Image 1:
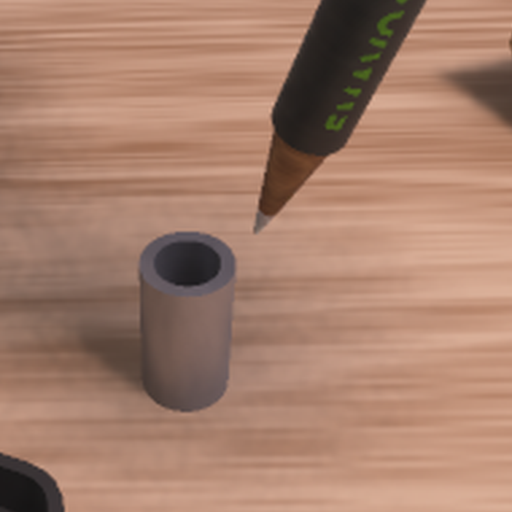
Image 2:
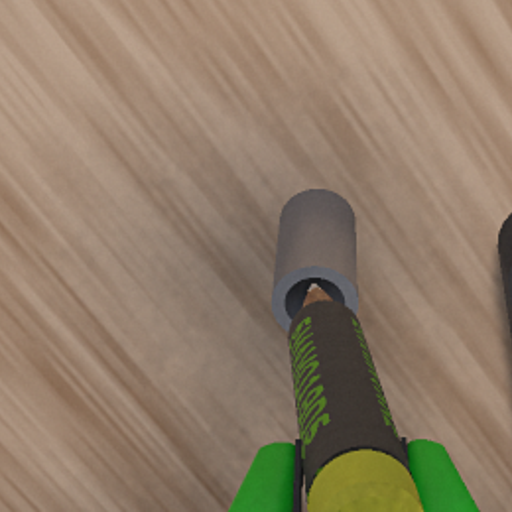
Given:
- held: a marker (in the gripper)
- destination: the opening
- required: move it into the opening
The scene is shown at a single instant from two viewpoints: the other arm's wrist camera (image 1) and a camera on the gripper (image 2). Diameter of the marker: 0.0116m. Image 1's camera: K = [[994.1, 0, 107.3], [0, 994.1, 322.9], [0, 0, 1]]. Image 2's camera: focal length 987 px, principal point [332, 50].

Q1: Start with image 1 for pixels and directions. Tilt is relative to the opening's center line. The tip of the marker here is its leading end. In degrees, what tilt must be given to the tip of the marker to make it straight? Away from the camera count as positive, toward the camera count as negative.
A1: -13°
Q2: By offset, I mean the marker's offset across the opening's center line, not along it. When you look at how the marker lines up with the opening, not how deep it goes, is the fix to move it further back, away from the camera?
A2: Yes
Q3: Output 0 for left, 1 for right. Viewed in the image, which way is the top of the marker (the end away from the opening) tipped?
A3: 1
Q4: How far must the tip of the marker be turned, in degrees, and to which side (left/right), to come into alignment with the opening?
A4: 13 degrees, right
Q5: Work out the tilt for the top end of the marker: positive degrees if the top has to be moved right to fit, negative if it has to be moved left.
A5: -13°
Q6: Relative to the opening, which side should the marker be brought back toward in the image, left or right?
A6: Left
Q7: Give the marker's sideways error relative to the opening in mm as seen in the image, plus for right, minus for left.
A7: +12 mm
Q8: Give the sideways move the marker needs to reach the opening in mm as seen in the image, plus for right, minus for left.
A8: -12 mm
